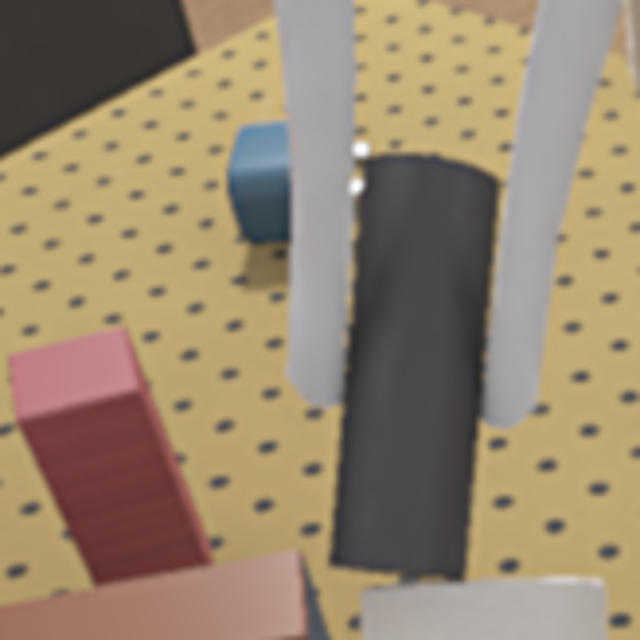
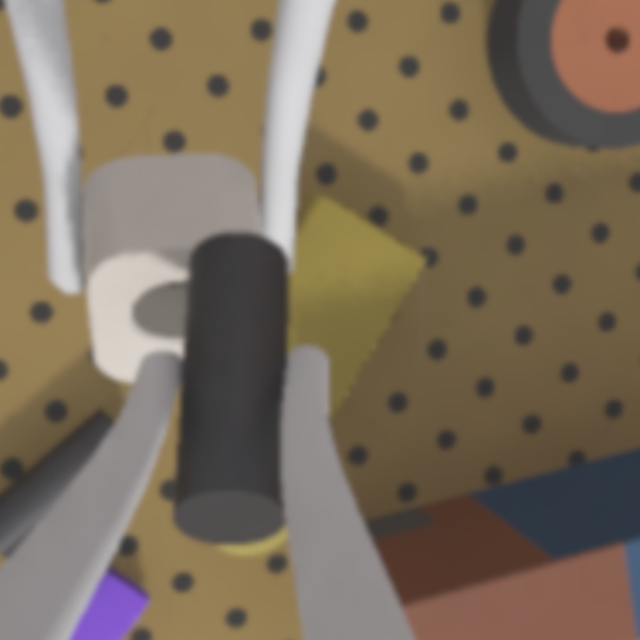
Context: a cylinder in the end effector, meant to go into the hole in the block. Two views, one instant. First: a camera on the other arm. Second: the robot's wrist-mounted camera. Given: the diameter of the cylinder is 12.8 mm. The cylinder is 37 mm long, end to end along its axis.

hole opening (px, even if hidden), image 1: (482, 589)
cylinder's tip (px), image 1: (397, 573)
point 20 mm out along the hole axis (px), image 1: (474, 390)
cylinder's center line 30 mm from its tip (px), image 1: (426, 249)
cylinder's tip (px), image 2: (239, 263)
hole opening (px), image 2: (183, 313)
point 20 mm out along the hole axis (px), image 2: (196, 441)
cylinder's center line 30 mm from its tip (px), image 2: (231, 466)
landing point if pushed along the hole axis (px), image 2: (238, 257)
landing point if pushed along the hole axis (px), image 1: (398, 584)
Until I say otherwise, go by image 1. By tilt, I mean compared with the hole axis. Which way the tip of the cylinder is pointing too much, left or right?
It points too much to the left.
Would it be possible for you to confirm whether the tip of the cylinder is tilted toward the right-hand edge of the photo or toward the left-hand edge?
It is tilted toward the left-hand edge.
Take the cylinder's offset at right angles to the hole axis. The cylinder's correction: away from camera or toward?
Away from the camera.
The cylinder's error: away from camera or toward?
Toward the camera.
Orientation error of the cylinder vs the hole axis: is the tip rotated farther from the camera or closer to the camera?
farther
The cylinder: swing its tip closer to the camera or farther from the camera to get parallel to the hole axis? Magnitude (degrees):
closer, 2°
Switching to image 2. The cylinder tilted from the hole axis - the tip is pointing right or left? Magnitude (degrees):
right, 7°
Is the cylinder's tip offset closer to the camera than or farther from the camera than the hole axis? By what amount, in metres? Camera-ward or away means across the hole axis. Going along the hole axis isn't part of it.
closer, 0.0109 m
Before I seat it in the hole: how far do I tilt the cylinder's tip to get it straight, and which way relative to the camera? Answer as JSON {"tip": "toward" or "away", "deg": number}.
{"tip": "toward", "deg": 2}
